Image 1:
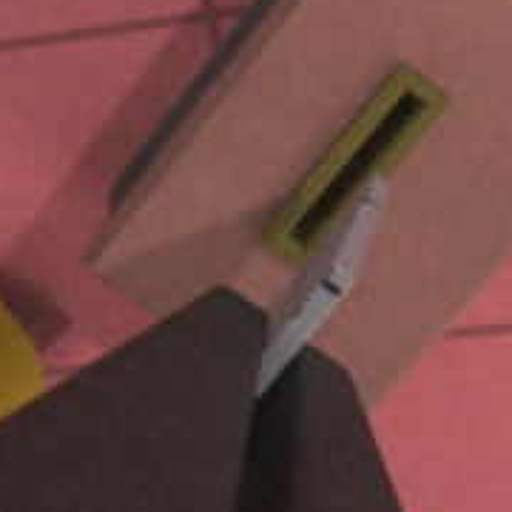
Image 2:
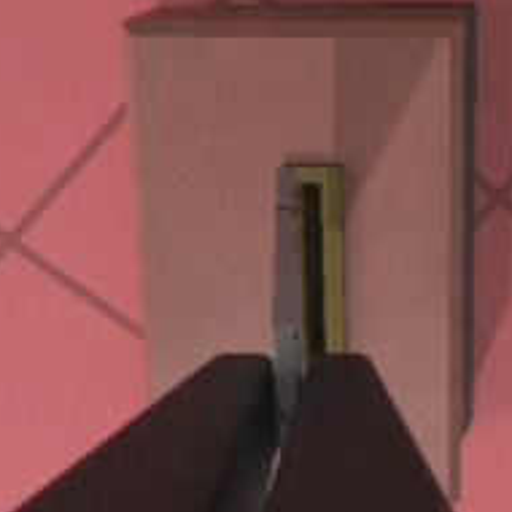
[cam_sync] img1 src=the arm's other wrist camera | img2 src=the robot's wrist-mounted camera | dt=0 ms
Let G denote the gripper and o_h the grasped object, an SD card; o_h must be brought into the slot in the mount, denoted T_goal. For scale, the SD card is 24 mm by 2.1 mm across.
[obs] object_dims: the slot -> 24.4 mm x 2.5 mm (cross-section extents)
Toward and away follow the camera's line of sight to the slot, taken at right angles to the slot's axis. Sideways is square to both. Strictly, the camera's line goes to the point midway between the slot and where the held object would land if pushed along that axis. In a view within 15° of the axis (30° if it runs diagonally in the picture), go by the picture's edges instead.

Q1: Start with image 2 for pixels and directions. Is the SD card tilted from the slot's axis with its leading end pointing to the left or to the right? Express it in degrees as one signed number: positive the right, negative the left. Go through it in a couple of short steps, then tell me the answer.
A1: Leading end at (290,261)
20 mm back along its center line: (291,365)
If it were straight, that would be at (252,348)
The difference has a component of 42.6 px to the right
At about 10.5 px/mm, that's 42.6 / 10.5 = 4.1 mm
Its back end leans asin(4.1 / 20) = 12° that way, so its leading end points to the left
=> -12
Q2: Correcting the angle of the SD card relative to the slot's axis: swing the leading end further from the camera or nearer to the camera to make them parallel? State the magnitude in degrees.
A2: Further, 1 degree
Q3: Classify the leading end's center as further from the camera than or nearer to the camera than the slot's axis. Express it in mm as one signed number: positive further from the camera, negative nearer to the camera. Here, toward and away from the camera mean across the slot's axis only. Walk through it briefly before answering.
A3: Image 2: leading end at (290,261), slot at (313,274)
Image 1: leading end at (317,260), slot at (352,172)
Let g be the gap along the axis, d the offset away from image 2's camera, and s the offset to the right in image 2
s ≈ -3.3 mm
In image 2 it looks -0.5 mm out along the axis: 0.44 g + 0.9 d + 0.03 s = -0.5
In image 1 it looks 10.1 mm out along the axis: 0.4 g - 0.55 d - 0.74 s = 10.1
Solving: g = 11.1 mm, d = -5.9 mm
=> -5.9
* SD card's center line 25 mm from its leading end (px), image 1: (268,351)
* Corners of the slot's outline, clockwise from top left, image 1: (405,92), (422,104), (300,249), (284,238)
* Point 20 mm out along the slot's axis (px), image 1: (343,251)
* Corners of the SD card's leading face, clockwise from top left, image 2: (276,167), (295,166), (303,348), (285,350)
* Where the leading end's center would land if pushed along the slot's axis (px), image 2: (305,225)
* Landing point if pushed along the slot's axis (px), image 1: (324,215)
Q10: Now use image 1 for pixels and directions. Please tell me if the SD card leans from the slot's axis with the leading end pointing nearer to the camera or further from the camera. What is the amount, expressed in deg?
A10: Further, 10 degrees
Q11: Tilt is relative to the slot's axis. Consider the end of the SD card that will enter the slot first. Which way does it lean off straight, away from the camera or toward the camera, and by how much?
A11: Away from the camera, 10°
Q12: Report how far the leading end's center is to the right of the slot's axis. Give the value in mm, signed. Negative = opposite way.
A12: -2.6
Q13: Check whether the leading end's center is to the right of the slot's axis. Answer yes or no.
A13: No
